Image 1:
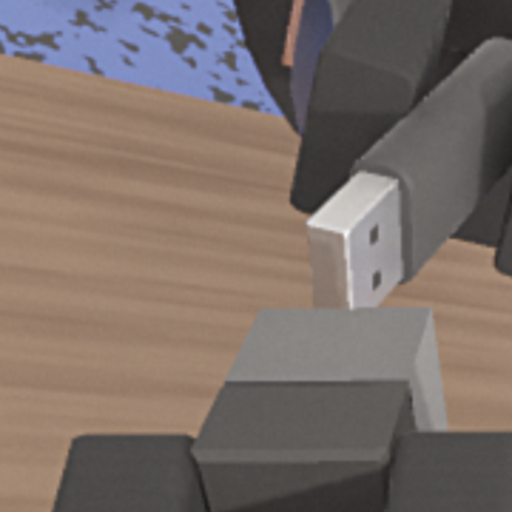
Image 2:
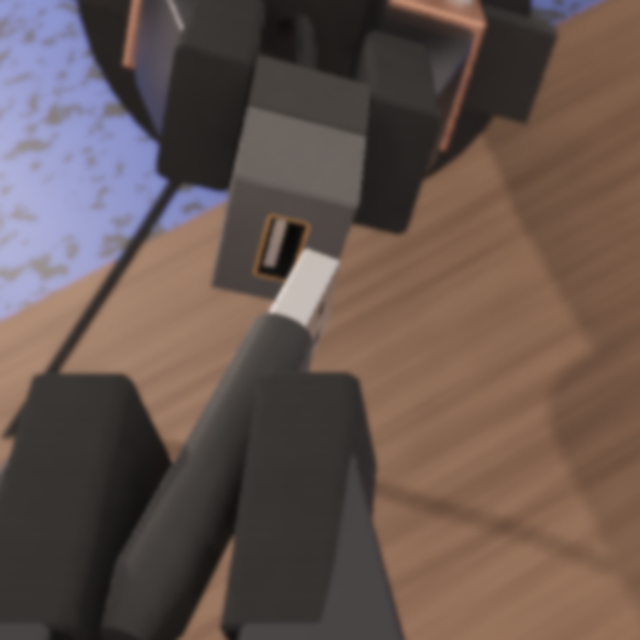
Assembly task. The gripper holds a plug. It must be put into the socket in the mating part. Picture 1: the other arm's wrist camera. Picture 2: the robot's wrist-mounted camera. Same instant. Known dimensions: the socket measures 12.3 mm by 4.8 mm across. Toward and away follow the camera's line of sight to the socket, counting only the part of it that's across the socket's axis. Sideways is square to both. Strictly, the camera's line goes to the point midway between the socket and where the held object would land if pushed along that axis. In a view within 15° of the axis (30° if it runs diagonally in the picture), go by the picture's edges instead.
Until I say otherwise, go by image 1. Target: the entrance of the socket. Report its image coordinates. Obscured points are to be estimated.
(365, 411)
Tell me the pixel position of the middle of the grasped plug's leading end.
(329, 279)
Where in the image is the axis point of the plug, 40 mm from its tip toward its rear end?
(483, 119)
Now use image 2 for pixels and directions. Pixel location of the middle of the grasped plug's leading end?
(318, 286)
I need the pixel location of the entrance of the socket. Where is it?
(280, 249)
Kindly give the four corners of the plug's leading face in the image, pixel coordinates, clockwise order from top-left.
(305, 247), (340, 260), (329, 323), (296, 311)
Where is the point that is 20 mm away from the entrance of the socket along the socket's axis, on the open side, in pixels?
(262, 369)
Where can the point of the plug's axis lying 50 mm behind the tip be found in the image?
(136, 628)
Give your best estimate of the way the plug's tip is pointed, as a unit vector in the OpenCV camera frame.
[0.25, -0.73, 0.63]
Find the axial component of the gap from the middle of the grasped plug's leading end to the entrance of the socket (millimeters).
11.6 mm
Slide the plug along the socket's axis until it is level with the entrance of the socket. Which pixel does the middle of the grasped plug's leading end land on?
(326, 218)
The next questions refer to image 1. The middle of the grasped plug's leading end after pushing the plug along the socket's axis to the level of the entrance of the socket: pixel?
(304, 338)
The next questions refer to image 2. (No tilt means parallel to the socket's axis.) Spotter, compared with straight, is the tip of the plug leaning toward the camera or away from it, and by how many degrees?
Away from the camera, 3.0°
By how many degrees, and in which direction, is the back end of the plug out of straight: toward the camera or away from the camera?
3.0°, toward the camera
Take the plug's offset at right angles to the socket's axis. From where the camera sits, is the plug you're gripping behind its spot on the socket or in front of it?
In front
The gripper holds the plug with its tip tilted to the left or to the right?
The tip is tilted to the right.
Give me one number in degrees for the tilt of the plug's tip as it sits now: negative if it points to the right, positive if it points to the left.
-15.5°
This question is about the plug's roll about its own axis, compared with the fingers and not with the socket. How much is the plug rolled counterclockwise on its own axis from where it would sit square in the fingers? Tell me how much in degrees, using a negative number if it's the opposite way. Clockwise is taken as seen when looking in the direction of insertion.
-14.6
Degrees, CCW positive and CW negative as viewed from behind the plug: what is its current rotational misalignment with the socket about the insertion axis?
6.4°
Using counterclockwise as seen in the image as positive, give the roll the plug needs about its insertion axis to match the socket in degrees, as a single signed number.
-6.4
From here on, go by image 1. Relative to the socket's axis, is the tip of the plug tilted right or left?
left
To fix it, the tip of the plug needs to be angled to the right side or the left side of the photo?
It needs to be angled to the right side.
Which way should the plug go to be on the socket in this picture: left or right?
right
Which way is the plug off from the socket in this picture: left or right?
left
